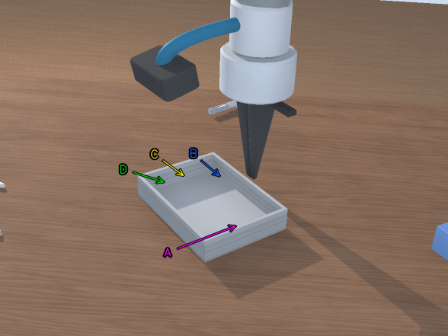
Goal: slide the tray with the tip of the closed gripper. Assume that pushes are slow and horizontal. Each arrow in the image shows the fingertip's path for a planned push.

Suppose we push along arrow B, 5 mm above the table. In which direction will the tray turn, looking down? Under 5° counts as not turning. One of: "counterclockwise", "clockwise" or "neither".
clockwise
